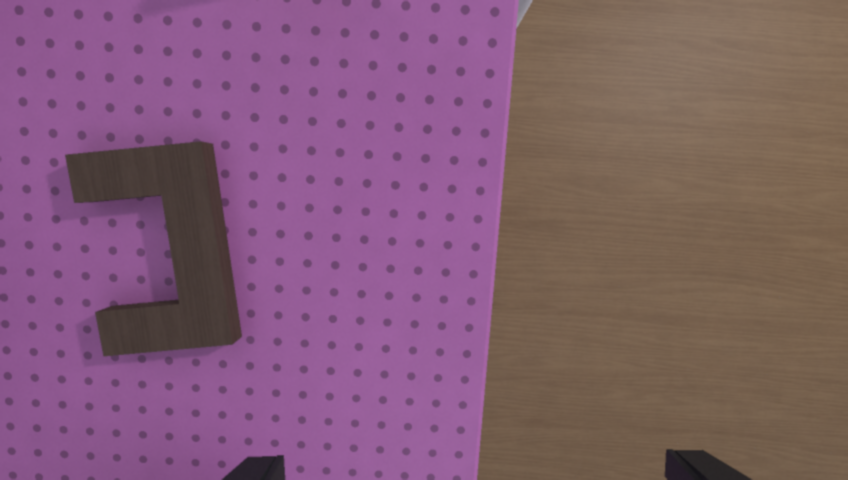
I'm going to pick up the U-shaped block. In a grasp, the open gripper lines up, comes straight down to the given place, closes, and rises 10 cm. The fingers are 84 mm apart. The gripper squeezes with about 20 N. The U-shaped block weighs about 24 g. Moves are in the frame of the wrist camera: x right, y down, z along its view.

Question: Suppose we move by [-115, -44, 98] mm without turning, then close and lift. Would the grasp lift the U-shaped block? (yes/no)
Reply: no
